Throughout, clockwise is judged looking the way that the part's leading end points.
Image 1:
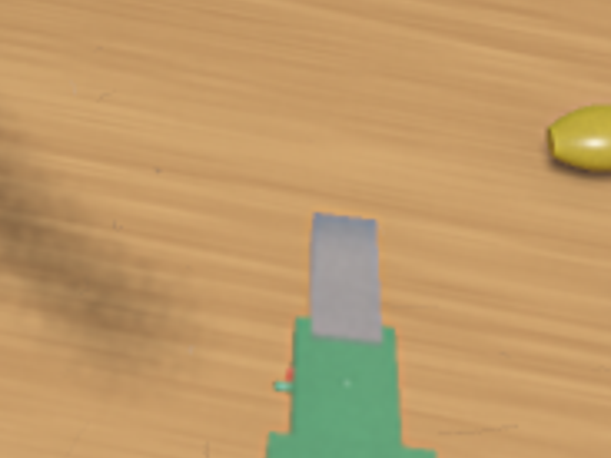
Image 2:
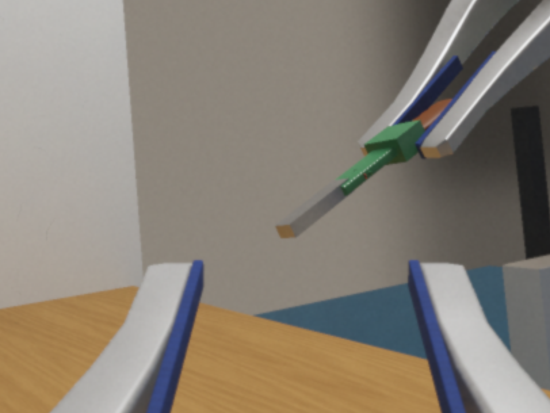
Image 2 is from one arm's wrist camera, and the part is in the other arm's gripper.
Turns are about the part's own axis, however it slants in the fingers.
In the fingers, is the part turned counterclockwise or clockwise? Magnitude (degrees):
8 degrees clockwise
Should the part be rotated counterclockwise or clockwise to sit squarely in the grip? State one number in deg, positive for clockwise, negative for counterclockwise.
-8
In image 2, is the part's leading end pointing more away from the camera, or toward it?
toward
